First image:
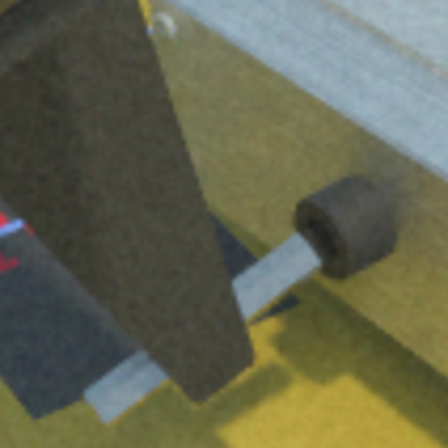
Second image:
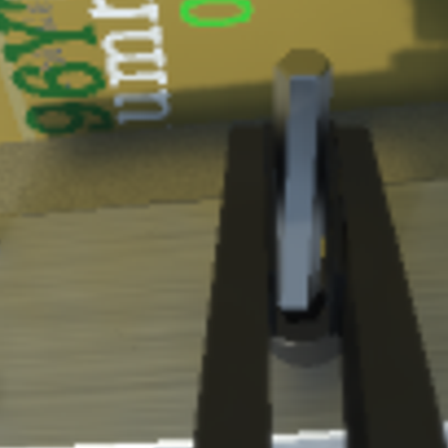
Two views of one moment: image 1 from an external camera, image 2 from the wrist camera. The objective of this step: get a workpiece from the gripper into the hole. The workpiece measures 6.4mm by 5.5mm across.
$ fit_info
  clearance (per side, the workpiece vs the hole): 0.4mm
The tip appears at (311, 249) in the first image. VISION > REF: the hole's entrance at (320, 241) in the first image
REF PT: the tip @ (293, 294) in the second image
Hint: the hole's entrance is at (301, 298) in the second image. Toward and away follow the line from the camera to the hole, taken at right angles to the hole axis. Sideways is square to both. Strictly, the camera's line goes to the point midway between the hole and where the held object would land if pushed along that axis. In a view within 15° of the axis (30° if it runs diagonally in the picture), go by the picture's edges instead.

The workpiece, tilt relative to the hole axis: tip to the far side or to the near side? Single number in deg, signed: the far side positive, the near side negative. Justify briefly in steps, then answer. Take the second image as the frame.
Tip at (293, 294)
30 mm back along its center line: (301, 117)
If it were straight, that would be at (265, 191)
The difference has a component of 70.9 px to the far side
At about 7.94 px/mm, that's 70.9 / 7.94 = 8.9 mm
Its back end leans asin(8.9 / 30) = 17° that way, so its tip points to the near side
=> -17
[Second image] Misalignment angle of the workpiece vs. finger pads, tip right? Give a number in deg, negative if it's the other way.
0
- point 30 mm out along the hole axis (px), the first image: (149, 333)
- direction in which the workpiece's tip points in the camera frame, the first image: [0.80, -0.56, 0.22]
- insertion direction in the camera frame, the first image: [0.78, -0.35, 0.52]
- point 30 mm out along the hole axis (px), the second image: (275, 198)
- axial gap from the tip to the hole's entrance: 2.3 mm
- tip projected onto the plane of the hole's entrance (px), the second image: (295, 300)
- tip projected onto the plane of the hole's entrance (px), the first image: (324, 242)
